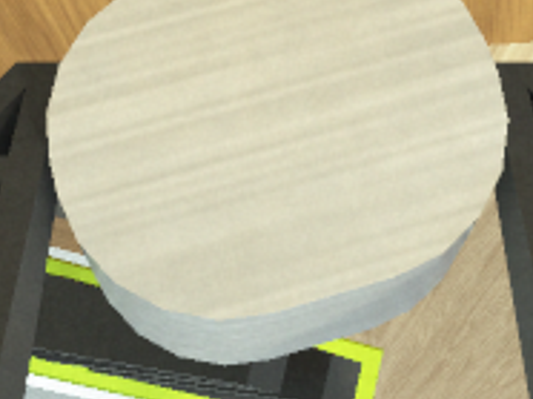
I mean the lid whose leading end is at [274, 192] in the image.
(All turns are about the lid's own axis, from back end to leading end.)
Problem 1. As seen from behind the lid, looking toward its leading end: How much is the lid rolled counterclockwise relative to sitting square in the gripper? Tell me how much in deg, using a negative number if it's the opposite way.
17

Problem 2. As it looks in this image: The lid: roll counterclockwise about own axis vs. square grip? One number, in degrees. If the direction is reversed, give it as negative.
17

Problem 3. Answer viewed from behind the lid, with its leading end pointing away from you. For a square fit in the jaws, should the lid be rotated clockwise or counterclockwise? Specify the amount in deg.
clockwise, 17 degrees

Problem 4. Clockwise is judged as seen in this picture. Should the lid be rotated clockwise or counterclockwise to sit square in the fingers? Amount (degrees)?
clockwise, 17 degrees
